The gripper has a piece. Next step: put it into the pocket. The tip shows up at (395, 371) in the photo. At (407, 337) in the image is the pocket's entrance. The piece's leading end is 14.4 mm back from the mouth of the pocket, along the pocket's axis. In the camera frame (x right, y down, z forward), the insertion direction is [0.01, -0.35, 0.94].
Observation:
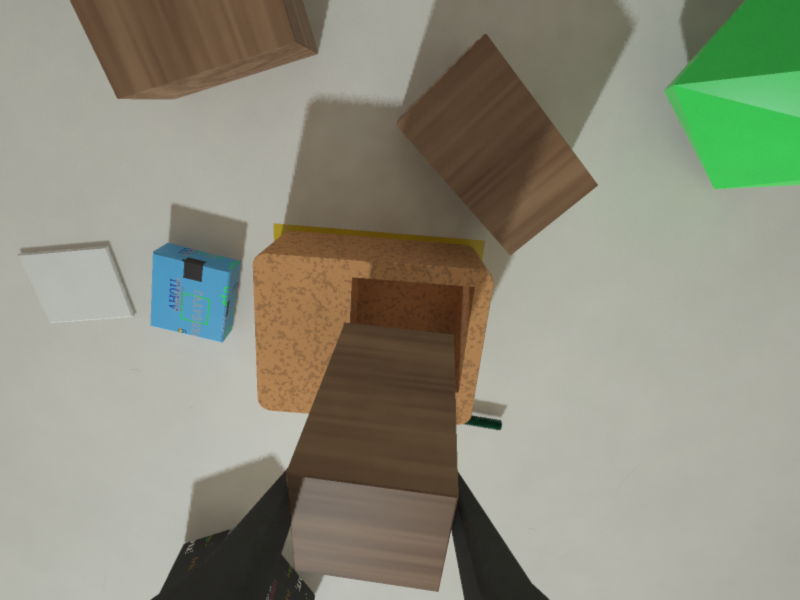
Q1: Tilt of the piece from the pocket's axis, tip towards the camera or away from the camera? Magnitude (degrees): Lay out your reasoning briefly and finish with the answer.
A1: If it were straight, the piece would be seen about 31° from end-on
It's seen about 39° from end-on
Its rear end leans 39 - 31 = 8° away from the camera, so its tip points towards the camera
Answer: 8° towards
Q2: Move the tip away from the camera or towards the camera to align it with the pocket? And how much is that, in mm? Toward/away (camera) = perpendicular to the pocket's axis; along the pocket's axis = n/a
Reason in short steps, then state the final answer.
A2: Tip at (395, 371), pocket at (407, 337)
Gap along the axis ≈ 14.4 mm
Pushed straight in, it lands at (395, 349)
Its miss has a component of 11.6 px away from the camera
Scale that way ≈ 2.66 px/mm
Offset = 11.6 / 2.66 = 4.4 mm
Answer: 4.4 mm towards
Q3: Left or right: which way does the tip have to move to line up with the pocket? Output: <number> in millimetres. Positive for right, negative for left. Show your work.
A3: Tip at (395, 371), pocket at (407, 337)
Gap along the axis ≈ 14.4 mm
Pushed straight in, it lands at (395, 349)
Its miss has a component of 12.1 px left
Scale that way ≈ 2.96 px/mm
Offset = 12.1 / 2.96 = 4.1 mm
Answer: 4.1
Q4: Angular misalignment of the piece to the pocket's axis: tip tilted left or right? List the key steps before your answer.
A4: Tip at (395, 371)
50 mm back along its center line: (370, 524)
If it were straight, that would be at (392, 501)
The difference has a component of 23.3 px left
At about 4.96 px/mm, that's 23.3 / 4.96 = 4.7 mm
Its rear end leans asin(4.7 / 50) = 5° that way, so its tip points right
Answer: right
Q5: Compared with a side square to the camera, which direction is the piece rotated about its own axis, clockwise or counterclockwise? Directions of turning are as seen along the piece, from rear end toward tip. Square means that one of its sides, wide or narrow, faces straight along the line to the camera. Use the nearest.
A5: counterclockwise
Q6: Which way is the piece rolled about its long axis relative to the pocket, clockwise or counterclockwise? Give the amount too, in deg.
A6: 0°
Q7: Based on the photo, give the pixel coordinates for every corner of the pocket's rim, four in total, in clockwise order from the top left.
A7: (351, 277), (474, 287), (458, 392), (346, 383)
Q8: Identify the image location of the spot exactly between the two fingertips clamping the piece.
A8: (375, 481)
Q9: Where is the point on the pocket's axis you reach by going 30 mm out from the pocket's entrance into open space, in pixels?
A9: (409, 386)
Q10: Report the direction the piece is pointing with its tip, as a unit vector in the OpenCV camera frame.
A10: [0.11, -0.47, 0.88]
